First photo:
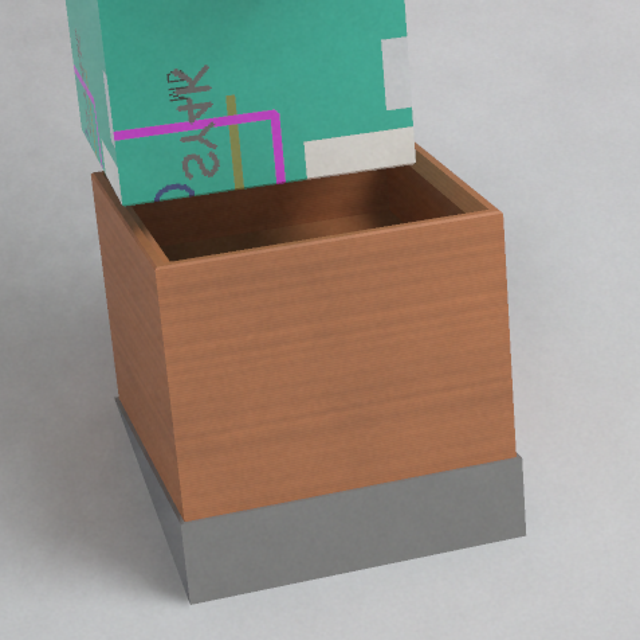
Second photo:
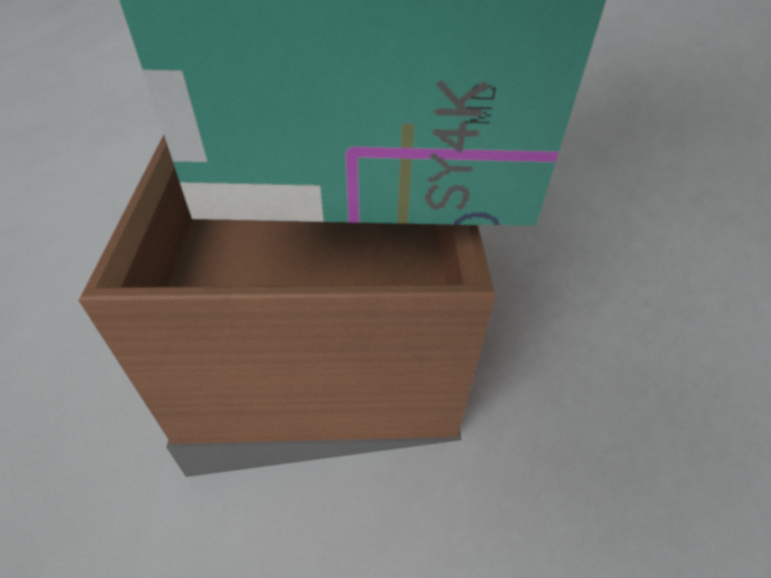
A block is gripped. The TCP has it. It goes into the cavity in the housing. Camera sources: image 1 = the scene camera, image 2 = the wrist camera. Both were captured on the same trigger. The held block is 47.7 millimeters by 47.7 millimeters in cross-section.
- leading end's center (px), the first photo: (241, 147)
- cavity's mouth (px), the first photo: (286, 190)
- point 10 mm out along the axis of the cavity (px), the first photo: (281, 132)
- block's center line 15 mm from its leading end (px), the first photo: (233, 60)
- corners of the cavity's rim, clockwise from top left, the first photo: (115, 174), (383, 133), (473, 208), (173, 257)
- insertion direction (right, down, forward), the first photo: [0.07, 0.93, 0.37]
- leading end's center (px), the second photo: (370, 134)
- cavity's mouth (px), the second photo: (306, 175)
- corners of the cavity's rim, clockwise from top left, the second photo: (195, 105), (432, 107), (465, 274), (115, 277)
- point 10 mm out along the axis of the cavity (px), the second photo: (300, 121)
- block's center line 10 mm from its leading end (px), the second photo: (370, 77)
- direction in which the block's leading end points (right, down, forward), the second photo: [-0.03, 0.68, 0.73]
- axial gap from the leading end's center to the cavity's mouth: 5.2 mm
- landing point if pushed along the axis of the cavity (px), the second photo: (370, 160)
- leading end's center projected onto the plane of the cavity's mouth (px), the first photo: (244, 177)
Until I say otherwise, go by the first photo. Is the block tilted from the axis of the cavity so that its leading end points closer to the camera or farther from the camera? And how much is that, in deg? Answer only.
0 deg
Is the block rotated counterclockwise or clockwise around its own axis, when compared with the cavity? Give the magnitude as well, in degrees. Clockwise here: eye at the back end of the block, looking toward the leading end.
2 deg clockwise
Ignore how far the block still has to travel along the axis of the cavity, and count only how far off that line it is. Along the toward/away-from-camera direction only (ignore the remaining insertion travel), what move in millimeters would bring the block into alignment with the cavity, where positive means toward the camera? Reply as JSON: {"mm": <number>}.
{"mm": 9.8}
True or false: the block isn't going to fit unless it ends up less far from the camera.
True
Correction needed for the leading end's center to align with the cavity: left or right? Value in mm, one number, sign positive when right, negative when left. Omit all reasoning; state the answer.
6.8
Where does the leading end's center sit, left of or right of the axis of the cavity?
left
